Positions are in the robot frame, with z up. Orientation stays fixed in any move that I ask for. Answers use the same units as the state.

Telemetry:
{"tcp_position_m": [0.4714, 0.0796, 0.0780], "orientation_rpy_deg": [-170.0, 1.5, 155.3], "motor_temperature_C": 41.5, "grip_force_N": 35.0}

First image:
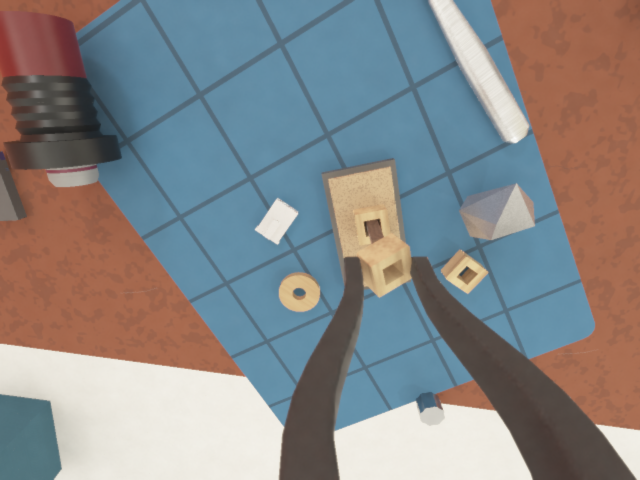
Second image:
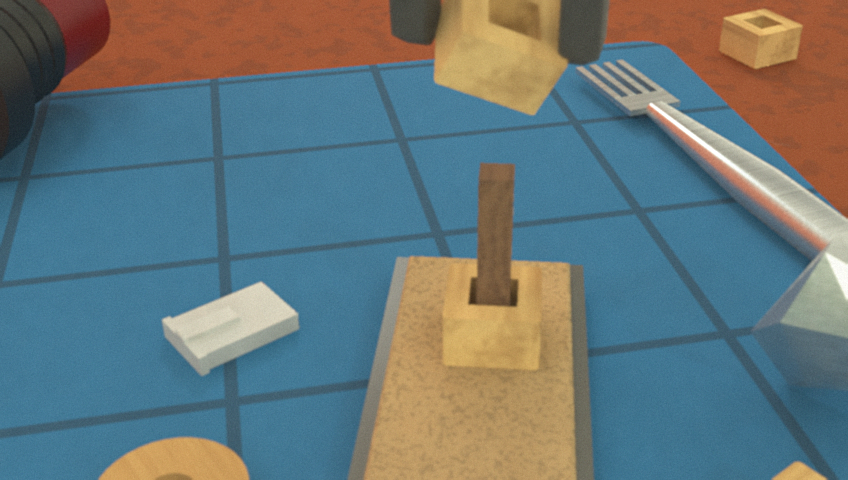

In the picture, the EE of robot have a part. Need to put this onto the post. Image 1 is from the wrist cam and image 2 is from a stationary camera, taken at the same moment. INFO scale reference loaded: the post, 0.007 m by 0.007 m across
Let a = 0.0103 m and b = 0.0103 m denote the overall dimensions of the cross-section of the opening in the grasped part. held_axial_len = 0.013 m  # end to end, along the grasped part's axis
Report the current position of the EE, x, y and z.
[0.4714, 0.0796, 0.0780]

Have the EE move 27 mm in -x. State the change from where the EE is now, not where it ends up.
[-0.0270, 0.0000, 0.0000]

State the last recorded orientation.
[-170.0, 1.5, 155.3]

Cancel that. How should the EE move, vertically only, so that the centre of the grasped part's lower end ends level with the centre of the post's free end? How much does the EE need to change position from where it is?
[0.0000, 0.0000, -0.0216]
